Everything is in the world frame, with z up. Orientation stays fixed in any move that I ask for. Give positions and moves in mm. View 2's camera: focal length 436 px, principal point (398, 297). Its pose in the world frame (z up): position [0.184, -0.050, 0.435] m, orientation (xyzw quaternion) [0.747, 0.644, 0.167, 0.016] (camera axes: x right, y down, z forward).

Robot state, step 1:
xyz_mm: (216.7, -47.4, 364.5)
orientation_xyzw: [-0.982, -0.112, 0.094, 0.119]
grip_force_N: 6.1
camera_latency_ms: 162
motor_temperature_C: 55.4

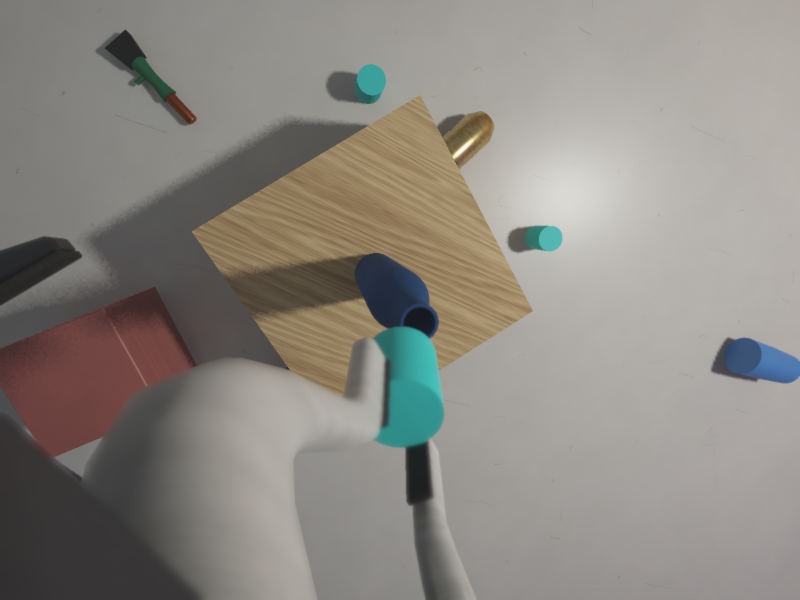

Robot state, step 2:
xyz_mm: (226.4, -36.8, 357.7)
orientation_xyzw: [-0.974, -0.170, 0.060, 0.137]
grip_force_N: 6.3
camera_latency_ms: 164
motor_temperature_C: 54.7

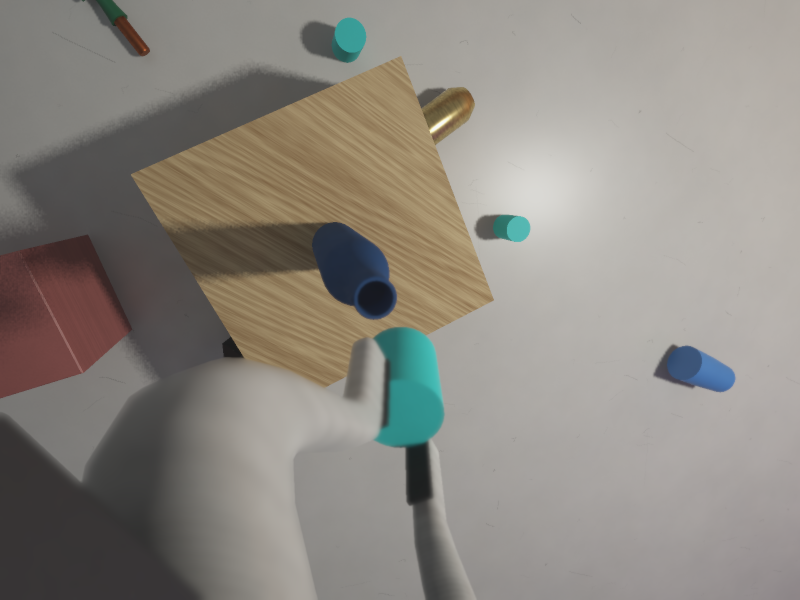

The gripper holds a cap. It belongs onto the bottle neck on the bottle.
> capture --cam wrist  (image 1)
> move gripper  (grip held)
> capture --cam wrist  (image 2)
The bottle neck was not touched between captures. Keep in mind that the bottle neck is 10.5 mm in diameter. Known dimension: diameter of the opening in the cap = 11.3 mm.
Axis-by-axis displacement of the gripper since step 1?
(9.7, 10.6, -6.8)

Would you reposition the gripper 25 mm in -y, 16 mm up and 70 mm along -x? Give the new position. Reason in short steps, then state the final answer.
Now at (226.4, -36.8, 357.7)
Move by (-70.0, -25.0, 16.0)
x: 226.4 - 70.0 = 156.4
y: -36.8 - 25.0 = -61.8
z: 357.7 + 16.0 = 373.7
=> (156.4, -61.8, 373.7)
